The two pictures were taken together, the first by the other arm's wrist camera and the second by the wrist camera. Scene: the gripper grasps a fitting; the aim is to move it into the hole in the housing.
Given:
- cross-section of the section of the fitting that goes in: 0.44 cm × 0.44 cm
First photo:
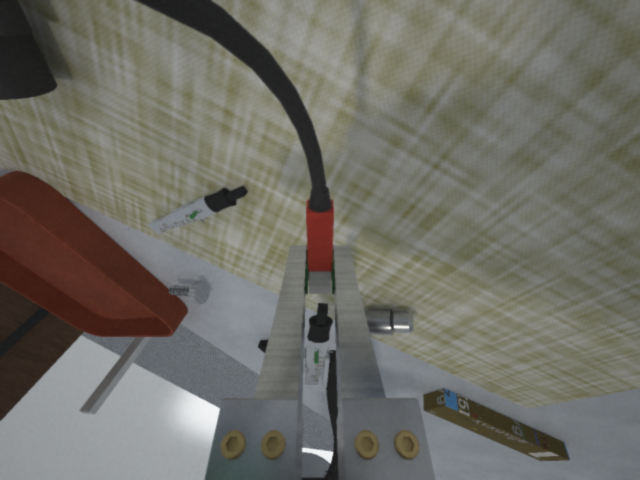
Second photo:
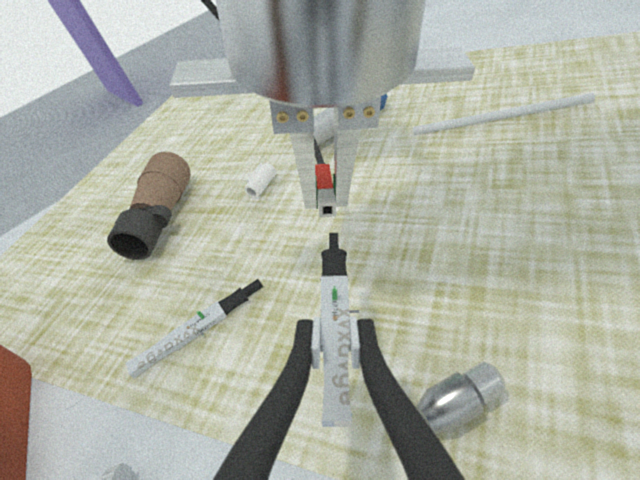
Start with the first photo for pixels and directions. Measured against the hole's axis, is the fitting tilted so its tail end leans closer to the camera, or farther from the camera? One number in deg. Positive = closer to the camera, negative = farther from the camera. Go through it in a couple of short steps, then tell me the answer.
Tip at (323, 307)
50 mm back along its center line: (315, 356)
If it were straight, that would be at (322, 360)
The difference has a component of 3.6 px farther from the camera
At about 1.69 px/mm, that's 3.6 / 1.69 = 2.1 mm
Its tail end leans asin(2.1 / 50) = 2° that way, so its tip points closer to the camera
Answer: -2
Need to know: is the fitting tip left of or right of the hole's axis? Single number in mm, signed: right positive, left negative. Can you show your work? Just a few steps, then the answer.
Tip at (323, 307), hole at (320, 285)
Gap along the axis ≈ 17.5 mm
Pushed straight in, it lands at (323, 281)
Its miss has a component of 3.4 px right
Scale that way ≈ 2.44 px/mm
Offset = 3.4 / 2.44 = 1.4 mm
Answer: +1.4
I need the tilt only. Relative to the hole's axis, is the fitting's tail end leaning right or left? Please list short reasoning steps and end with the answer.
Tip at (323, 307)
50 mm back along its center line: (315, 356)
If it were straight, that would be at (322, 360)
The difference has a component of 7.1 px left
At about 1.74 px/mm, that's 7.1 / 1.74 = 4.1 mm
Its tail end leans asin(4.1 / 50) = 5° that way, so its tip points right
Answer: Left
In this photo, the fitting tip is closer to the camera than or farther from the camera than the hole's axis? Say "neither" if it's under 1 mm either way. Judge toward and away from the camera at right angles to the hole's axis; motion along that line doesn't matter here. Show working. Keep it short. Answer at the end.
The first photo: tip at (323, 307), hole at (320, 285)
The second photo: tip at (333, 235), hole at (327, 210)
Let g be the gap along the axis, d the offset away from the first photo's camera, and s the offset to the right in the first photo
s ≈ 1.4 mm
In the first photo it looks 9.7 mm out along the axis: 0.65 g - 0.76 d + 0.01 s = 9.7
In the second photo it looks 12.5 mm out along the axis: 0.6 g + 0.8 d + 0.06 s = 12.5
Solving: g = 17.6 mm, d = 2.3 mm
Answer: Farther
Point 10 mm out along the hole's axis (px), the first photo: (320, 300)
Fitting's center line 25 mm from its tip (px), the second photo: (334, 275)
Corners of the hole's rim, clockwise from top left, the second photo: (322, 206), (332, 205), (332, 213), (322, 214)
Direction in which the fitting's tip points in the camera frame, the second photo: [0.01, -0.68, 0.73]
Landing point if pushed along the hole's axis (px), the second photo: (330, 213)
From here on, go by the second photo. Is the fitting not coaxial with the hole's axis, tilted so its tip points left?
No
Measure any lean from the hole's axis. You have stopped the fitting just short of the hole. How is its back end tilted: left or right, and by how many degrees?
Left, 5°
